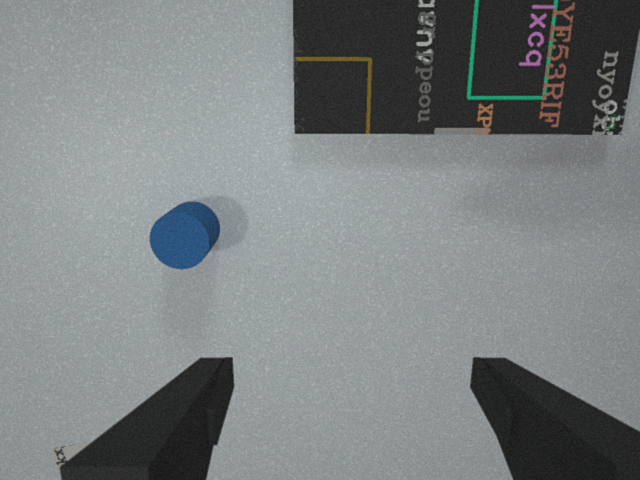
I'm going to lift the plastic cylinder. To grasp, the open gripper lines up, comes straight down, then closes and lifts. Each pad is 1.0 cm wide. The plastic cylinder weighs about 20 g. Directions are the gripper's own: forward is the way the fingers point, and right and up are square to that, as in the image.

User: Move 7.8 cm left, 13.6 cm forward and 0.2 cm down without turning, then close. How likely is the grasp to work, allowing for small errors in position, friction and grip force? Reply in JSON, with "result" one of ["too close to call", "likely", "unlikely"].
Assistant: {"result": "likely"}
